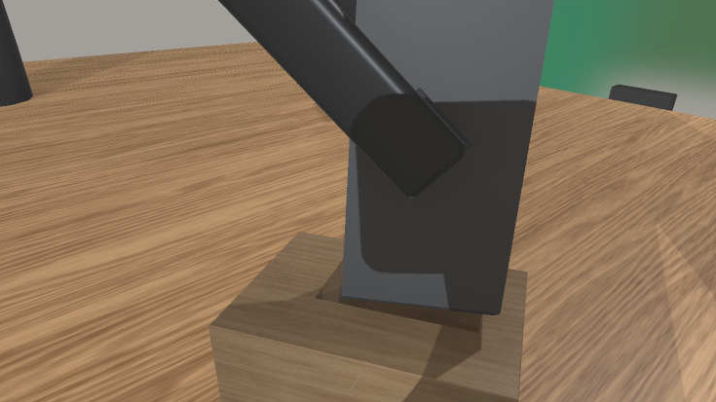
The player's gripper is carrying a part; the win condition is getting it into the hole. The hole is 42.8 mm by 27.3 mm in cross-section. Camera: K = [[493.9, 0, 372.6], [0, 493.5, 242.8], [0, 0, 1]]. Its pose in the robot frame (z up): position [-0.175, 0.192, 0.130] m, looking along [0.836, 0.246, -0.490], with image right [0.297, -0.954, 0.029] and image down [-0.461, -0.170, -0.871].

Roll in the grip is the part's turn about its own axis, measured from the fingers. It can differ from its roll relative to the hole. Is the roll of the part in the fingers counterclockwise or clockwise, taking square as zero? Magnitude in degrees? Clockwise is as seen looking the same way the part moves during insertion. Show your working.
Across its lower end, its midline runs from [353, 282] to [489, 297]
Square in the fingers, that would run from [356, 278] to [489, 302]
So it's rolled about 10° counterclockwise
So: counterclockwise, 10 deg
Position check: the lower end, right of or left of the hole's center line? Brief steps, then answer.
Lower end at [420, 290], hole at [406, 285]
Gap along the axis ≈ 4.1 mm
Pushed straight in, it lands at [419, 303]
Its miss has a component of 14.6 px right
Scale that way ≈ 3.73 px/mm
Offset = 14.6 / 3.73 = 3.9 mm
So: right
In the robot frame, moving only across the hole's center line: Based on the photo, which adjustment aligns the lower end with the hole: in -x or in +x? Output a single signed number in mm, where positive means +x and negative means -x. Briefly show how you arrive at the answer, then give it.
Move right ≈ -3.9 mm, along [0.18, -0.98, 0.00]
Move away from the camera ≈ 7.4 mm, along [0.98, 0.18, 0.00]
x: -3.9 × 0.18 + 7.4 × 0.98 = 6.6 mm
So: 6.6
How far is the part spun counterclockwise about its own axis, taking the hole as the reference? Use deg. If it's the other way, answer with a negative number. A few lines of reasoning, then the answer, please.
Across its lower end, its midline runs from [353, 282] to [489, 297]
Matched to the hole, that would run from [356, 278] to [489, 302]
So it's rolled about 10° counterclockwise
So: 10
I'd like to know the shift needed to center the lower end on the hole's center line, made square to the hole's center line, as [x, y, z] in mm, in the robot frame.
[6.6, 5.2, 0.0]
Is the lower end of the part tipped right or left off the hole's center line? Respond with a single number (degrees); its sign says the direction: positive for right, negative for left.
-1
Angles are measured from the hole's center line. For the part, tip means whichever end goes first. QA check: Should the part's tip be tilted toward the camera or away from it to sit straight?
The tip should be tilted 10° away from the camera.
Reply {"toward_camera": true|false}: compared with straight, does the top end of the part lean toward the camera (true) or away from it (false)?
{"toward_camera": false}
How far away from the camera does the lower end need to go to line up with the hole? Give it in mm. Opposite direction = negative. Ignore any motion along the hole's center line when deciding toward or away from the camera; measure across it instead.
7.4
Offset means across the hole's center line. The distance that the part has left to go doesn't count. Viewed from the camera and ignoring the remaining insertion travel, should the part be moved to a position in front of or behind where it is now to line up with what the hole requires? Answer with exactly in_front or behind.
behind
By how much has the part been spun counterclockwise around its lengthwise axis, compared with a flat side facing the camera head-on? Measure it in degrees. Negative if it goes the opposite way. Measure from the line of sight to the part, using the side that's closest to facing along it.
1
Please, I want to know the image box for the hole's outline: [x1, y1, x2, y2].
[314, 249, 489, 332]
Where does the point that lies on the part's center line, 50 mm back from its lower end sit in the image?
[442, 87]
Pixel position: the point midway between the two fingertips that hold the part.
[452, 151]
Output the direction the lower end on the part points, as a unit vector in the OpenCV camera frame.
[-0.07, 0.94, 0.33]
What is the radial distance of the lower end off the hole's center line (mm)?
8.4 mm
